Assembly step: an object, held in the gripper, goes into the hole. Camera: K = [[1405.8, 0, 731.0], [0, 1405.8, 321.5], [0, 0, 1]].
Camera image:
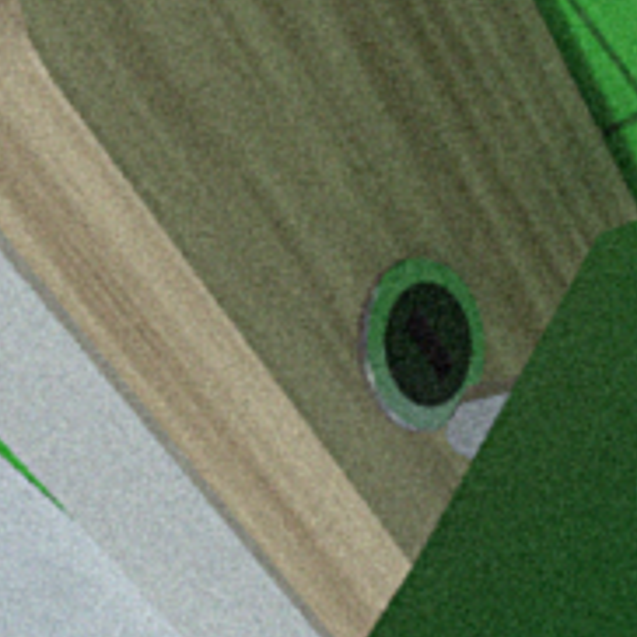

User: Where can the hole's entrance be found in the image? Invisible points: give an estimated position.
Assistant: (429, 344)
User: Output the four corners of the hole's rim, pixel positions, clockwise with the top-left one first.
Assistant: (417, 305), (455, 363), (441, 383), (402, 324)
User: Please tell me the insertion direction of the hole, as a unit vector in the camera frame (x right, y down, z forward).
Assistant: [-0.86, 0.05, 0.51]
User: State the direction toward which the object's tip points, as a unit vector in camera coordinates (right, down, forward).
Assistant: [-0.95, 0.22, 0.21]
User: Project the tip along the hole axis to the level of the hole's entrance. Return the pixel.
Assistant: (331, 435)
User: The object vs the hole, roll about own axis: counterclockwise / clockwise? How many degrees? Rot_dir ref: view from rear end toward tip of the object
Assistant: 2° clockwise
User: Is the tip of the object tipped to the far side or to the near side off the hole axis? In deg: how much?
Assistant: 18° to the near side
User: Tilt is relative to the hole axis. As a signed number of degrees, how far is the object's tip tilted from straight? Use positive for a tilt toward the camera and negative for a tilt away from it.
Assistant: +18°
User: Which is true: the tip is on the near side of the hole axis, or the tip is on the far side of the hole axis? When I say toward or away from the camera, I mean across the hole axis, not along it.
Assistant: near side
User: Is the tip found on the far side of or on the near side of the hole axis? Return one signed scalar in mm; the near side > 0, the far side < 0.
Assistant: 15
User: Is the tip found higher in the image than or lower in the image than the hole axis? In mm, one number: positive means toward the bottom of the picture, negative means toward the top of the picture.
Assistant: 9
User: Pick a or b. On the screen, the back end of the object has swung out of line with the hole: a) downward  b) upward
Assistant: b
